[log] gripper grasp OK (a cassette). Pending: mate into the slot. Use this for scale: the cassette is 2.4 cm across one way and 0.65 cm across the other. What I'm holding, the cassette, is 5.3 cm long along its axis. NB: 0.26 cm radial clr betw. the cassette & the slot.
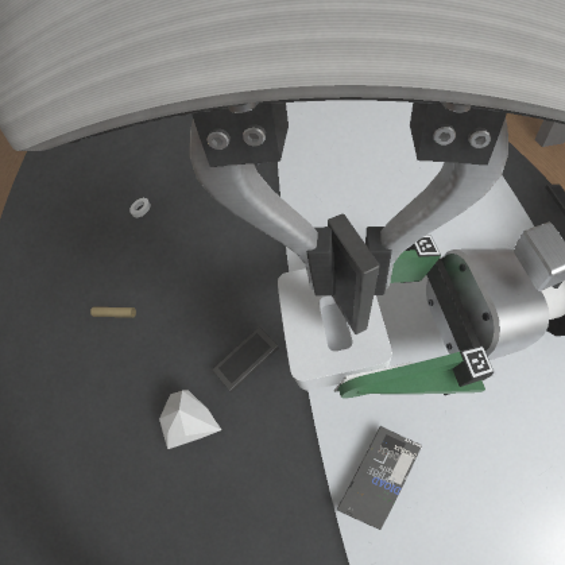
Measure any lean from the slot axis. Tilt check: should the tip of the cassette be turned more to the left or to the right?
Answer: right
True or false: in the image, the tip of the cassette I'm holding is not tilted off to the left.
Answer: False
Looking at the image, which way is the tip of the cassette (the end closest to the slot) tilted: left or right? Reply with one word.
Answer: left
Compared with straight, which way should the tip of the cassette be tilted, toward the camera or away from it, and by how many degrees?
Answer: Toward the camera, 2°
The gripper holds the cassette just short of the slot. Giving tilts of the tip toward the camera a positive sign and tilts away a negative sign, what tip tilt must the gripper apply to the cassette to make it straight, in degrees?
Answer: +2°
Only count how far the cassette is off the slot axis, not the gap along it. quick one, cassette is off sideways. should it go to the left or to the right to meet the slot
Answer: to the left
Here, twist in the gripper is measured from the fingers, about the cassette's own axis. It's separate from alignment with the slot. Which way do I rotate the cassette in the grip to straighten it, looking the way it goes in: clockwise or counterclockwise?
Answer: clockwise
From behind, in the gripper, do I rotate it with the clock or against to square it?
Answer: with
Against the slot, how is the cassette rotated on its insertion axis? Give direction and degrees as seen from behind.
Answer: Anticlockwise 17°
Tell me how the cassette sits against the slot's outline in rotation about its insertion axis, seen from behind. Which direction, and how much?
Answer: Counterclockwise, 17 degrees
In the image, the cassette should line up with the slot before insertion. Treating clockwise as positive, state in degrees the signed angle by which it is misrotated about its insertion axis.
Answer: -17°
